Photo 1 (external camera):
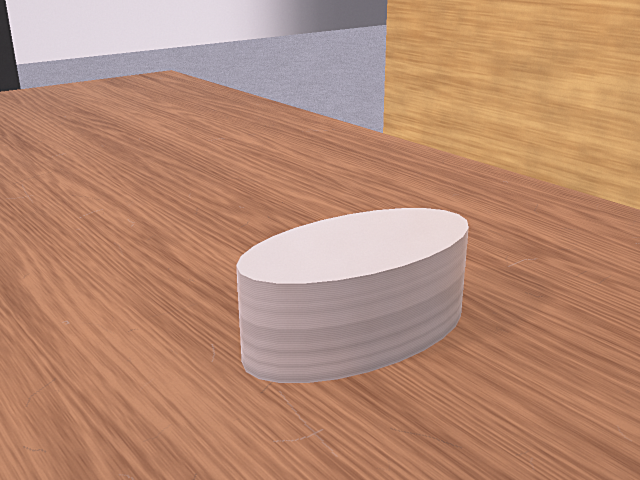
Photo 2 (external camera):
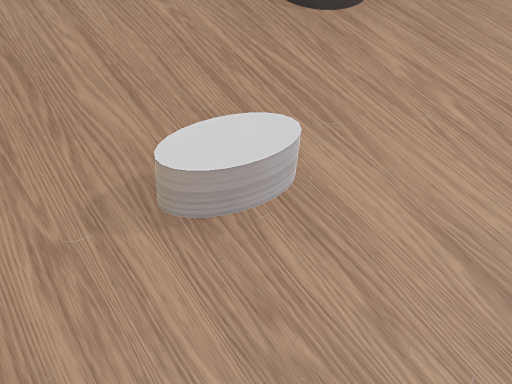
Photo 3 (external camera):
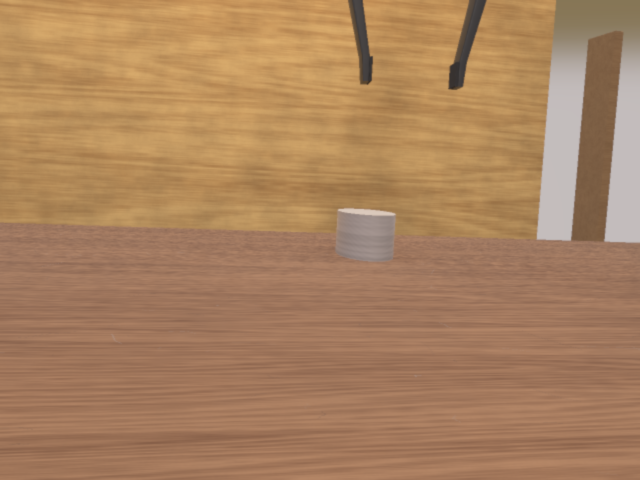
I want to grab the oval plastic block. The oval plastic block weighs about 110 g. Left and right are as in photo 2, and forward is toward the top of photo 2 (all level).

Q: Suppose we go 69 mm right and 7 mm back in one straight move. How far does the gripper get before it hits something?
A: All the way
